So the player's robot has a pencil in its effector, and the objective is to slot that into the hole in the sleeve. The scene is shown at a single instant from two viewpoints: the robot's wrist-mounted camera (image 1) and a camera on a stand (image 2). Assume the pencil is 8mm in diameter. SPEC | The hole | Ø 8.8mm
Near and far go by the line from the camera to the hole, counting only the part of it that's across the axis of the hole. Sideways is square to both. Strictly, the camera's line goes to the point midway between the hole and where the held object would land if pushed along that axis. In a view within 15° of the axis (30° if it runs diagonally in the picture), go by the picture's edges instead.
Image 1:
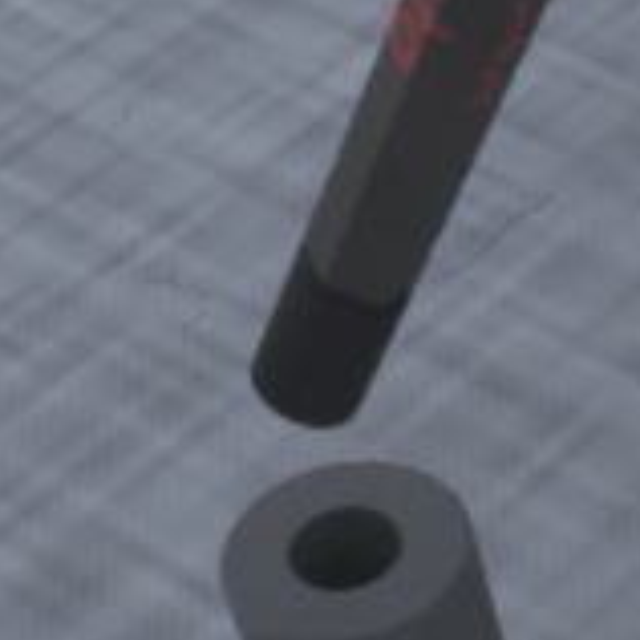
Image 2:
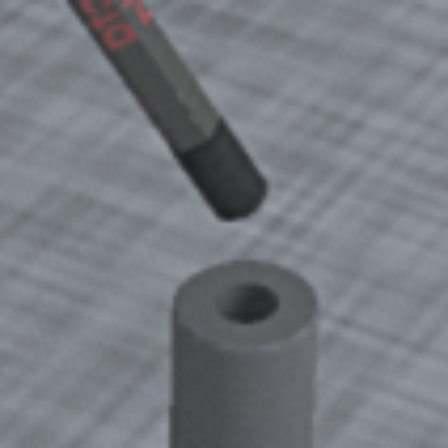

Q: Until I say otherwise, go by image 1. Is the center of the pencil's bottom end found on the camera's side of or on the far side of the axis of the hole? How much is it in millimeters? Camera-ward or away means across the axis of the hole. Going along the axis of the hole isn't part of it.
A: 0.3 mm to the camera's side

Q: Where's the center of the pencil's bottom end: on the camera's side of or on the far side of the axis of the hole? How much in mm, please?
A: 0.3 mm to the camera's side

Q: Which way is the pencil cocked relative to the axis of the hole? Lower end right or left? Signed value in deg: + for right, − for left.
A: -27

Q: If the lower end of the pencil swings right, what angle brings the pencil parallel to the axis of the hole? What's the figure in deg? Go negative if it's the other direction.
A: 27
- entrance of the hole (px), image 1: [345, 548]
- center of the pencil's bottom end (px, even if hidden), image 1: [302, 393]
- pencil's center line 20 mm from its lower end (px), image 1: [387, 198]
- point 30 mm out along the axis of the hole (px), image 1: [243, 244]
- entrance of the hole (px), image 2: [246, 303]
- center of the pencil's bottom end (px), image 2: [244, 203]
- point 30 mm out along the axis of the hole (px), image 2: [253, 117]
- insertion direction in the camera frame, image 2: [-0.12, 0.86, 0.49]
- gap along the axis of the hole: 16.3 mm
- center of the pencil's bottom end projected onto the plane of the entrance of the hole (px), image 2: [241, 302]
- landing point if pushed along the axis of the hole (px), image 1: [353, 548]

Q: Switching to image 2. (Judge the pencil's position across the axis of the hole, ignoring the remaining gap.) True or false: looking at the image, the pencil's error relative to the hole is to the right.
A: False

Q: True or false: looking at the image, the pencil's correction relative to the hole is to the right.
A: True

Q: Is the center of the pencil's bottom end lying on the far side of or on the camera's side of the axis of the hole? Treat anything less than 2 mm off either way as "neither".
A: neither
